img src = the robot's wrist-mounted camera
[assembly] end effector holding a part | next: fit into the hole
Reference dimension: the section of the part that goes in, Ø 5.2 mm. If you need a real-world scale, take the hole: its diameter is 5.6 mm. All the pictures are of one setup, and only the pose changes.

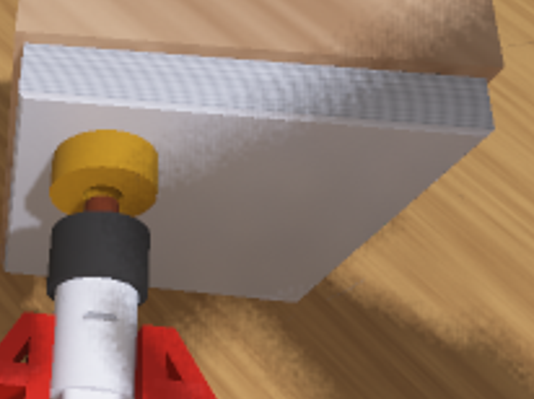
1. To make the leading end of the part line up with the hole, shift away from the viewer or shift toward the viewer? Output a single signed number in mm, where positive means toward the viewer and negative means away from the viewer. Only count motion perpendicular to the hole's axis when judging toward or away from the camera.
0
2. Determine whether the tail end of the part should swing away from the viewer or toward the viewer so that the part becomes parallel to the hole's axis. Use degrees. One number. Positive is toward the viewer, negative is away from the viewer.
0

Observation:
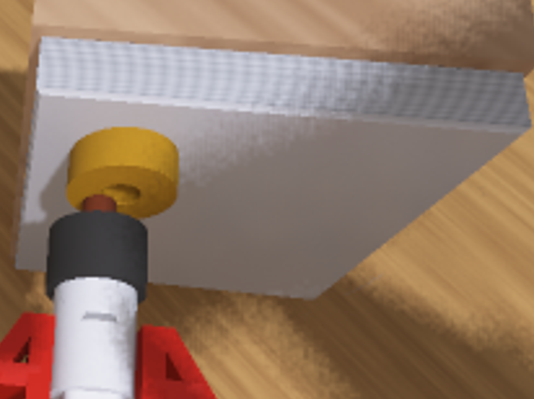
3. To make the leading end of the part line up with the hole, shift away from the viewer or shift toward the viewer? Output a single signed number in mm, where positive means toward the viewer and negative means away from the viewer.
+2
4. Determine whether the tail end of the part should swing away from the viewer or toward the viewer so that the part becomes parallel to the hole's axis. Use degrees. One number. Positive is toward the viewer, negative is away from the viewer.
0

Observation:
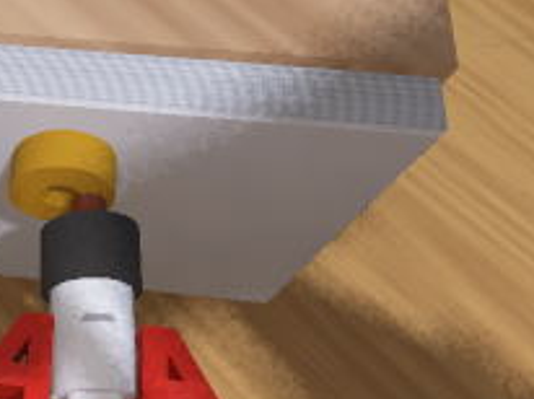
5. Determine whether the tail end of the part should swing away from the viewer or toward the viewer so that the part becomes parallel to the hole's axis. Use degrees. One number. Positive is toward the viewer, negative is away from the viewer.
+2

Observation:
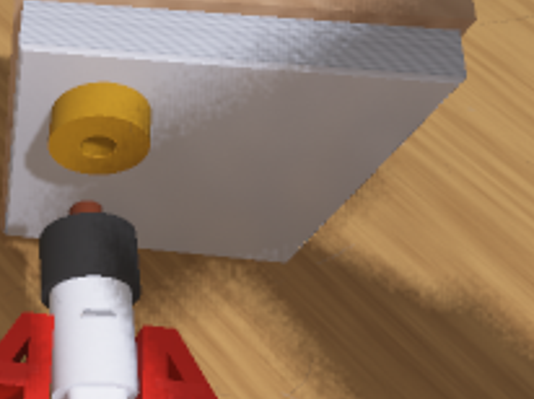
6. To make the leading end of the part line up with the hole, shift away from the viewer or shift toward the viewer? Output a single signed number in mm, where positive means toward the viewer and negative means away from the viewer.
0
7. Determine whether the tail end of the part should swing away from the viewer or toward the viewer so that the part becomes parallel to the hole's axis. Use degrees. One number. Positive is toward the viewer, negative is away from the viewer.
-4

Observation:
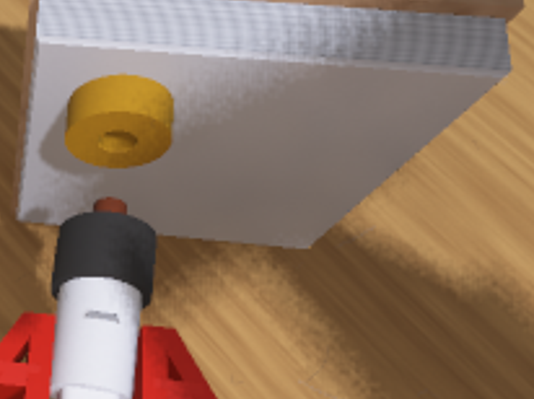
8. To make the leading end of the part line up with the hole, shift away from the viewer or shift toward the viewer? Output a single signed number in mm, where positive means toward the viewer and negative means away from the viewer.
+2
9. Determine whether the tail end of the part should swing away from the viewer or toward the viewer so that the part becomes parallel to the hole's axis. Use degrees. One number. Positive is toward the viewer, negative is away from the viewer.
-5

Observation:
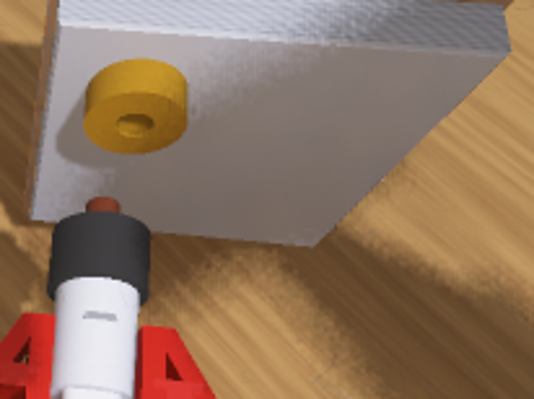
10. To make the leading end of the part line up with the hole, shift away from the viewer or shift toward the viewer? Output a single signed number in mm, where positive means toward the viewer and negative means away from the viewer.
-1
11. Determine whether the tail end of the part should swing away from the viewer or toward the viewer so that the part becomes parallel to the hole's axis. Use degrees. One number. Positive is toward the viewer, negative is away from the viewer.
-1

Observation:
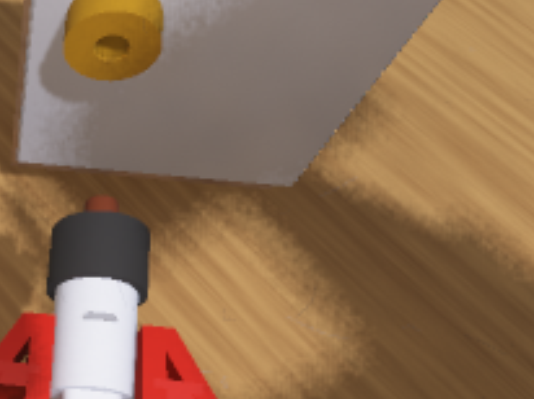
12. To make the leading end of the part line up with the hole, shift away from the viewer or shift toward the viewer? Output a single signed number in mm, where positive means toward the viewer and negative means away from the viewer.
0
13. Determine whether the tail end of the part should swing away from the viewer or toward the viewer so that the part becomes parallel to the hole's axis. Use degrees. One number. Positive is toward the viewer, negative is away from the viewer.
0
